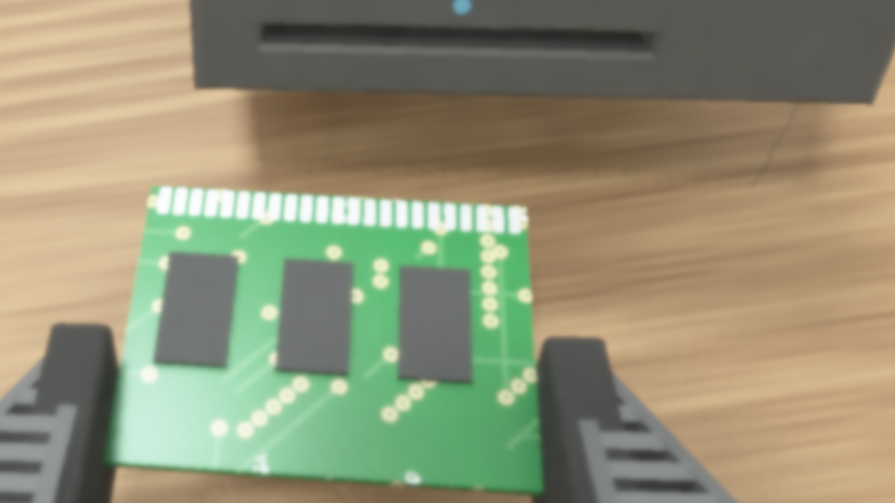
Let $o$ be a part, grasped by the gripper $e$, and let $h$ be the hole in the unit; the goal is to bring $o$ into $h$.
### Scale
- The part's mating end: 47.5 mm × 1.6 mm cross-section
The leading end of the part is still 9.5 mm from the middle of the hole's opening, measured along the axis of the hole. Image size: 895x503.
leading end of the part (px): (336, 198)
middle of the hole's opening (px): (457, 40)
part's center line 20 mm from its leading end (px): (328, 343)
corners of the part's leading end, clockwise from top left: (154, 185), (522, 206), (519, 212), (156, 191)
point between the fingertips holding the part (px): (324, 374)
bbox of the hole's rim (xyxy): [261, 25, 657, 54]
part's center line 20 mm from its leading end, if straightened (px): (338, 307)
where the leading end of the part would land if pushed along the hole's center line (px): (336, 155)
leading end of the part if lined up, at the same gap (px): (465, 80)
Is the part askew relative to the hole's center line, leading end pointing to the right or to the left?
right
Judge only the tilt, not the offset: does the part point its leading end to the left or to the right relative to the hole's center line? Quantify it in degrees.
5° right
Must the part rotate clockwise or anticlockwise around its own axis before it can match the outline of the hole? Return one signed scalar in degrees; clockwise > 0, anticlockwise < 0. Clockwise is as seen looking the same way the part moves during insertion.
0
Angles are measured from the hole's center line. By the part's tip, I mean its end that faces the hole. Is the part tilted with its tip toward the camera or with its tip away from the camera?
It's tilted 20° with its tip toward the camera.
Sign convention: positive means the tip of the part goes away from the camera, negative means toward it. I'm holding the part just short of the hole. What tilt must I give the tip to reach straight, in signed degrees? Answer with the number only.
20
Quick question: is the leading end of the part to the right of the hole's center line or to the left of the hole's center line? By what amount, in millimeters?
16.9 mm left
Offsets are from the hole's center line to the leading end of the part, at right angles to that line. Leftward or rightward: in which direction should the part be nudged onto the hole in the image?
Rightward
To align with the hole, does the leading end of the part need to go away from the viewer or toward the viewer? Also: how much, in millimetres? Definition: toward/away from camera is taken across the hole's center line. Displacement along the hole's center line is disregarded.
15.6 mm toward
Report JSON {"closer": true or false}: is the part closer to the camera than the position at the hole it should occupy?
{"closer": false}
